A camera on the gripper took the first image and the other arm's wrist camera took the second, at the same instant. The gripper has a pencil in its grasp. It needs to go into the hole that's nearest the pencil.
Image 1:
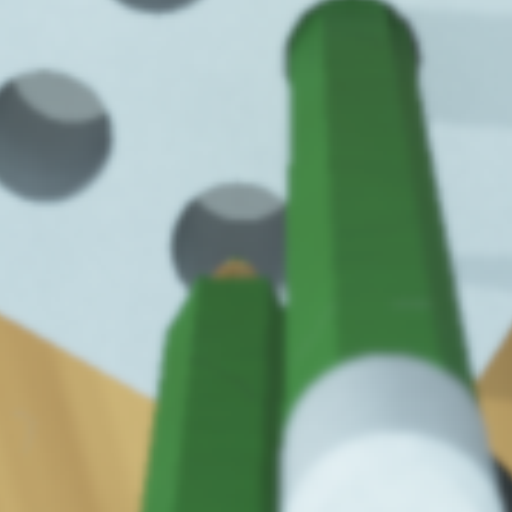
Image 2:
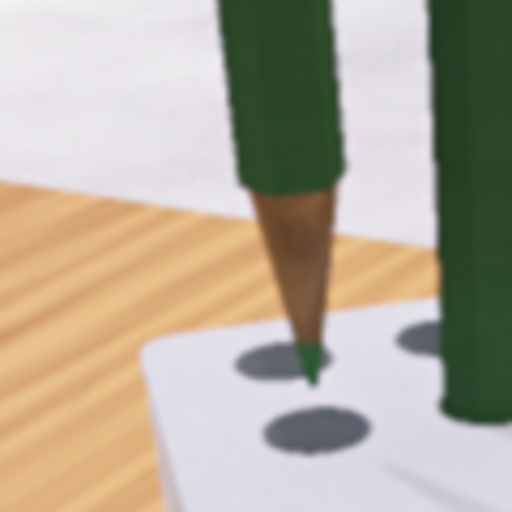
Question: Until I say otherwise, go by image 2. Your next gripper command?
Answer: It's lined up and straight, so push it straight in.
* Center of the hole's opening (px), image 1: x=237, y=247
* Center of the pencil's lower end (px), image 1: x=237, y=262
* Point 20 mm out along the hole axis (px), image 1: x=232, y=318
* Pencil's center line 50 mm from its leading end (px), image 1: x=222, y=483
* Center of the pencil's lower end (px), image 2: x=313, y=386
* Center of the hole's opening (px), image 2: x=317, y=430
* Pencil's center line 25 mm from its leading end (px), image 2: x=284, y=98
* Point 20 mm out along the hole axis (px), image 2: x=297, y=211
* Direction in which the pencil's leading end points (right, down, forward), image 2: [0.05, 0.84, 0.54]
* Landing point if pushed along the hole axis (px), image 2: x=317, y=430
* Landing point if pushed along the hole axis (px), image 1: x=238, y=248
